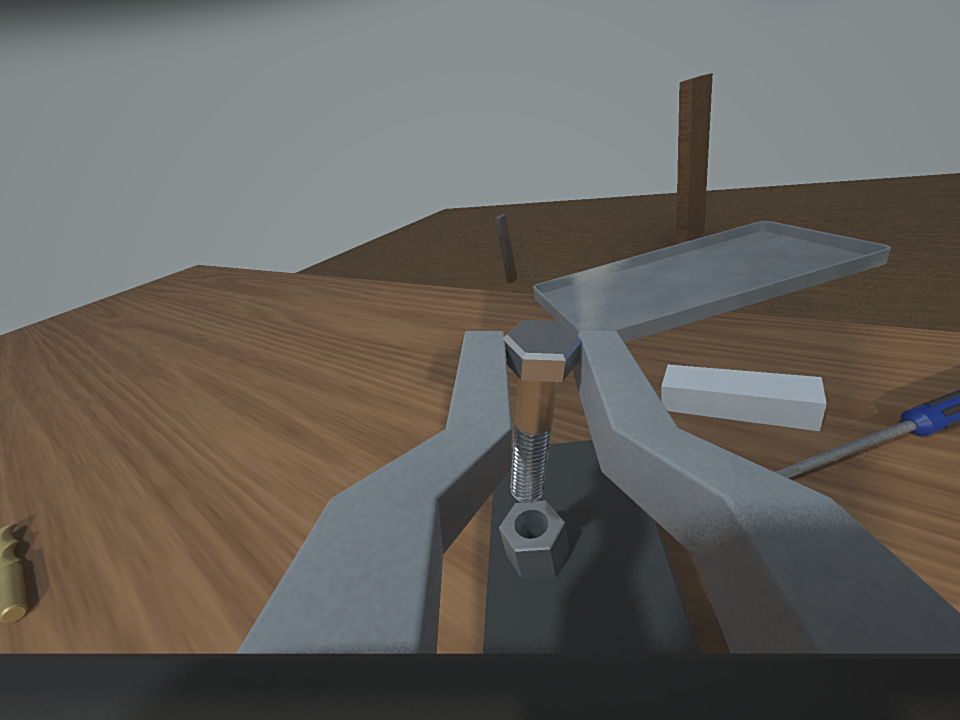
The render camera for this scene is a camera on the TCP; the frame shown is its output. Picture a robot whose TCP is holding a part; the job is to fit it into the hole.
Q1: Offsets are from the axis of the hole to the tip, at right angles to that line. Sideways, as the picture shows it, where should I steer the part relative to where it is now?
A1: Further left
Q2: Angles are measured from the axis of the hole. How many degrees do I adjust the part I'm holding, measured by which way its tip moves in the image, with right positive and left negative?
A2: 11°
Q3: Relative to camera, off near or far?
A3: Near
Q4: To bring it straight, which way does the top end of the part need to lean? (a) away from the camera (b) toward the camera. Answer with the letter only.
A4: a
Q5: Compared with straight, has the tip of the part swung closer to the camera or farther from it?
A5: farther
